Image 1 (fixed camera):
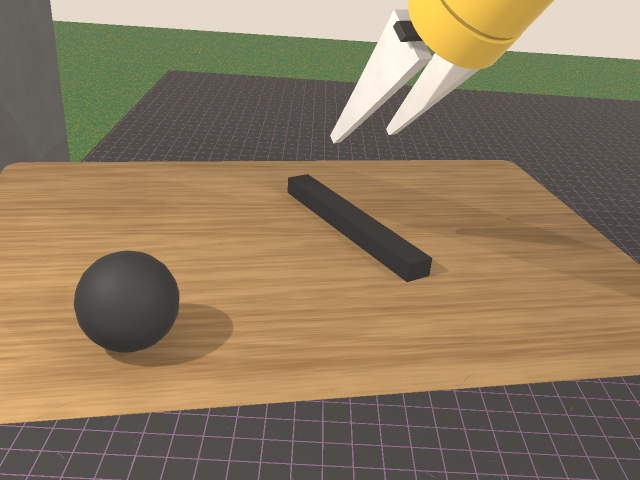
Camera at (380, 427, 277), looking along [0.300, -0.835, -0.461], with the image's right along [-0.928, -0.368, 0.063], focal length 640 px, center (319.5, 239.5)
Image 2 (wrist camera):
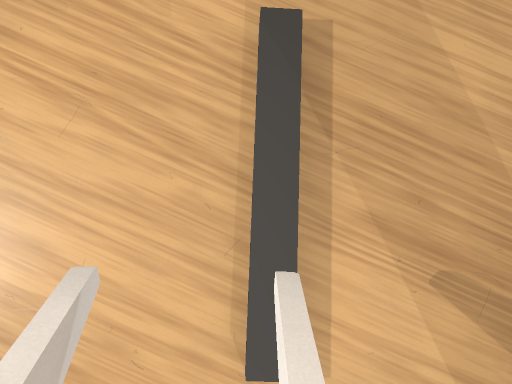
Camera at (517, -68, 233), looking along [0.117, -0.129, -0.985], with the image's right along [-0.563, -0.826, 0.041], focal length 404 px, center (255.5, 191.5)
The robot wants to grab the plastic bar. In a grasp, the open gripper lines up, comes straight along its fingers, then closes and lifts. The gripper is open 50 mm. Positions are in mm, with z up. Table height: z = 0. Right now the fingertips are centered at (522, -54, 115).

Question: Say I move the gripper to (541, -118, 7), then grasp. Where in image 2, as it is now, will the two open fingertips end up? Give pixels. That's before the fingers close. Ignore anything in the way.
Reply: (244, 176) and (331, 179)

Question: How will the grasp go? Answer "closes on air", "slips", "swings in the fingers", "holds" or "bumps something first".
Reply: holds

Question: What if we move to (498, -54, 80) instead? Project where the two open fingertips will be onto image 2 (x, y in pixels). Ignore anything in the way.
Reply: (164, 325) and (302, 328)

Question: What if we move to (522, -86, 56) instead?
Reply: (208, 228) and (321, 231)

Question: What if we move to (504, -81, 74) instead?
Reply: (221, 269) and (349, 273)

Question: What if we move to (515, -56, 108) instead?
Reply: (123, 288) and (291, 292)

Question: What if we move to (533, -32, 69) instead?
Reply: (75, 278) and (203, 281)

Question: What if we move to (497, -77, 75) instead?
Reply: (221, 291) and (351, 295)

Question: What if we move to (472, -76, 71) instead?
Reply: (255, 345) and (384, 348)

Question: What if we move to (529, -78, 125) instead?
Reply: (150, 202) and (335, 208)
